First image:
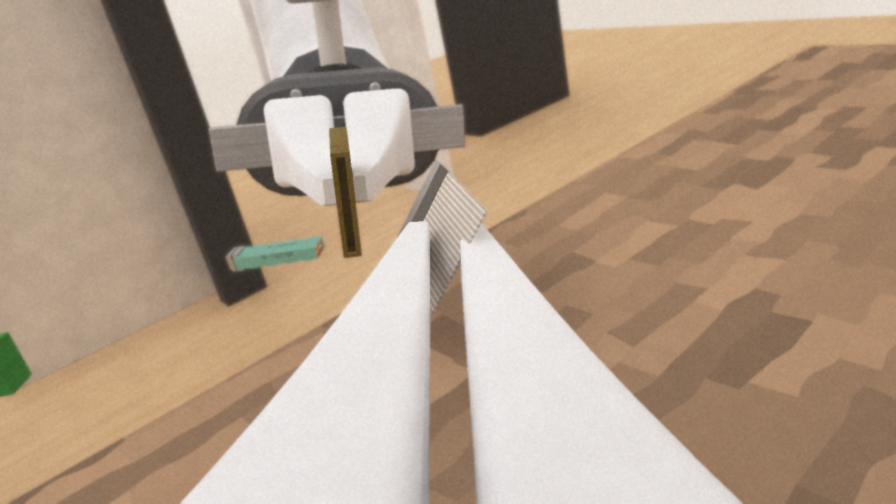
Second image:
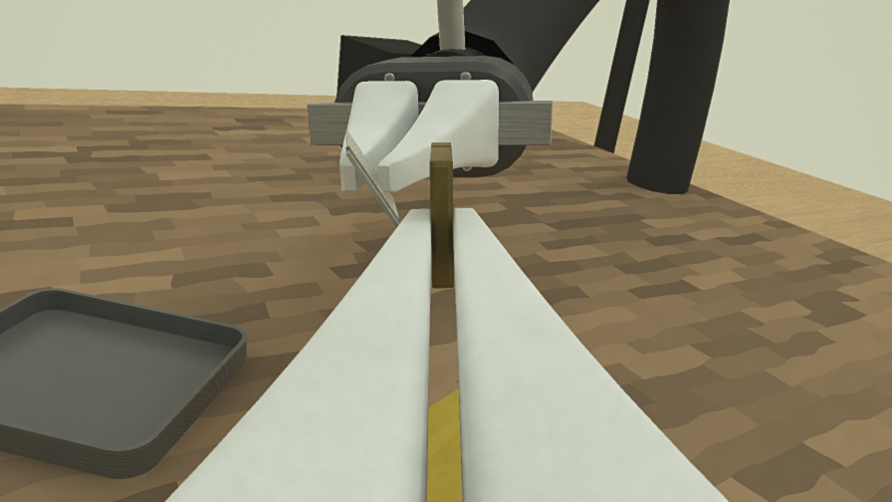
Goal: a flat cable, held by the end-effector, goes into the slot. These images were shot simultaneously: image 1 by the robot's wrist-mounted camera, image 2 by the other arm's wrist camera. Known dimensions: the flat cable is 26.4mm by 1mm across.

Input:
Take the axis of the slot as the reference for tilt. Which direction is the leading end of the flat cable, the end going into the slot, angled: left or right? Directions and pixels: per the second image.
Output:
right

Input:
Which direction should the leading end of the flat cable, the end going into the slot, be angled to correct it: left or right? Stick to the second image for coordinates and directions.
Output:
left

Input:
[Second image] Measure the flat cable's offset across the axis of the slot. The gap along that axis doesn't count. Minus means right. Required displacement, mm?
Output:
-17.6 mm

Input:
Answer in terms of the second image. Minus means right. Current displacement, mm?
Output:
17.6 mm

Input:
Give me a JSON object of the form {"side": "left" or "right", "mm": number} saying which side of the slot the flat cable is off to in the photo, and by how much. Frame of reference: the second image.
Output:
{"side": "left", "mm": 17.6}
